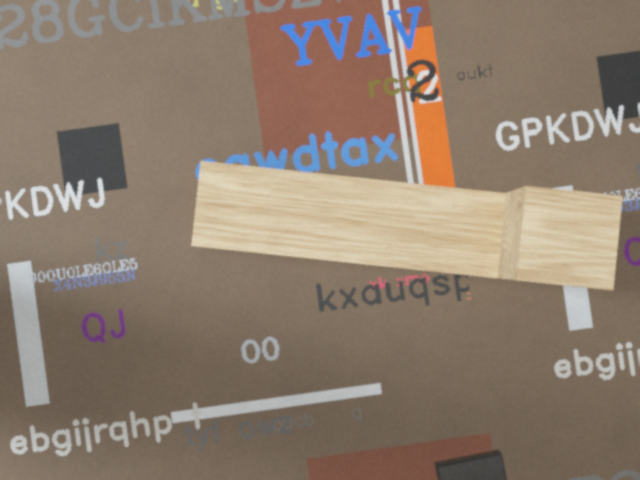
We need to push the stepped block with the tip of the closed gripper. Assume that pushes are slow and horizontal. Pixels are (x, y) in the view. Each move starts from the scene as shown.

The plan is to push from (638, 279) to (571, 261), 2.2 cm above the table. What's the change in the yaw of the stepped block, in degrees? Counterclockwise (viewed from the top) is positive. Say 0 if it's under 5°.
0

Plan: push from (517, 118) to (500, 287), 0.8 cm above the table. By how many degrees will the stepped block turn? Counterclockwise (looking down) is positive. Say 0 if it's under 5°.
-35

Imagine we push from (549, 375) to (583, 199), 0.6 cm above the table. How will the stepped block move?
It slides, and turns counterclockwise by about 35° (seen from above).
